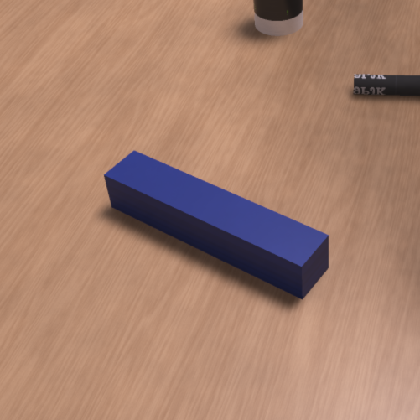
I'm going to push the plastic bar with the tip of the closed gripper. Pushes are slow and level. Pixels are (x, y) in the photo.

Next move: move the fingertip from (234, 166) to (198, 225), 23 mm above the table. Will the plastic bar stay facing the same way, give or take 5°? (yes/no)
no
